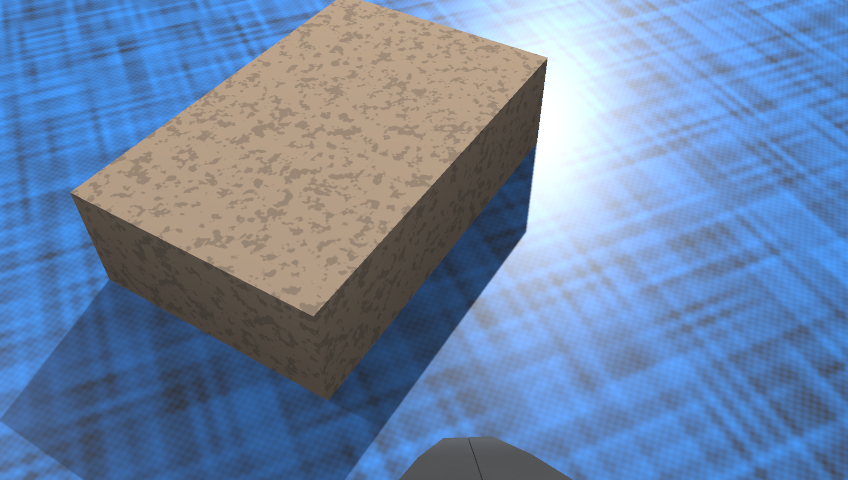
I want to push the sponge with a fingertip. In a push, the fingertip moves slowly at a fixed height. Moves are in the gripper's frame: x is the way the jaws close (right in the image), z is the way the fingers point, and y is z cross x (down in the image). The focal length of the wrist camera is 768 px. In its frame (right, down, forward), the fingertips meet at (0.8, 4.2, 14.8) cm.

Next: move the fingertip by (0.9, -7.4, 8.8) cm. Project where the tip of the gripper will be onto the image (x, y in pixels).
(468, 103)

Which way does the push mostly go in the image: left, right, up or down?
up

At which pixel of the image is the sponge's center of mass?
(337, 164)

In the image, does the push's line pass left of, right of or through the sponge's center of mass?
Right of it

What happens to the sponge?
It slides, and turns counterclockwise by about 20° (seen from above).
